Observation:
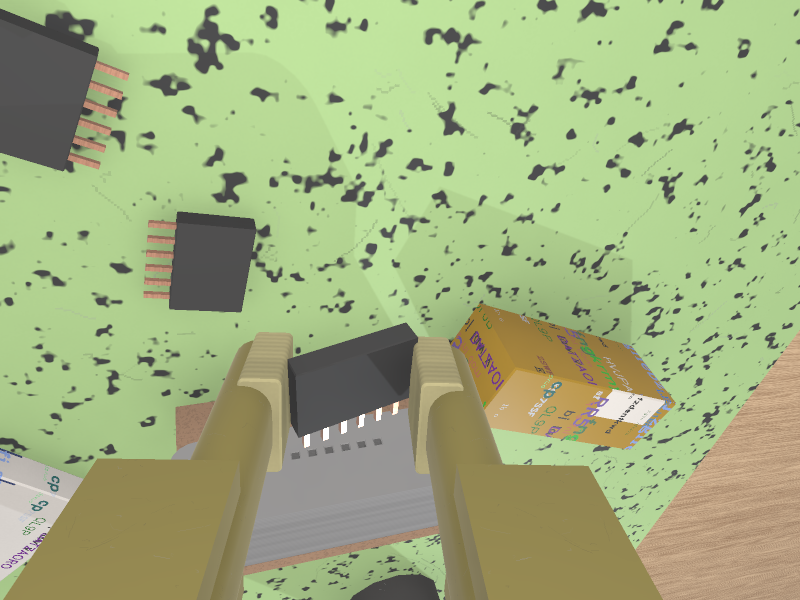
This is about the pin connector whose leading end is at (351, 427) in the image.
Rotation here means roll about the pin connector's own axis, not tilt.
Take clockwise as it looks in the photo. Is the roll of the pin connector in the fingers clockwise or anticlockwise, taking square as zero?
Anticlockwise
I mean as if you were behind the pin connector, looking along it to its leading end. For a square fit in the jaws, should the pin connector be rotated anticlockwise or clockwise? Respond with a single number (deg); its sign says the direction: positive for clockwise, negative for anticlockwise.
26.6
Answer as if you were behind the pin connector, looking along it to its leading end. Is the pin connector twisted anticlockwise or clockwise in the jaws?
Anticlockwise
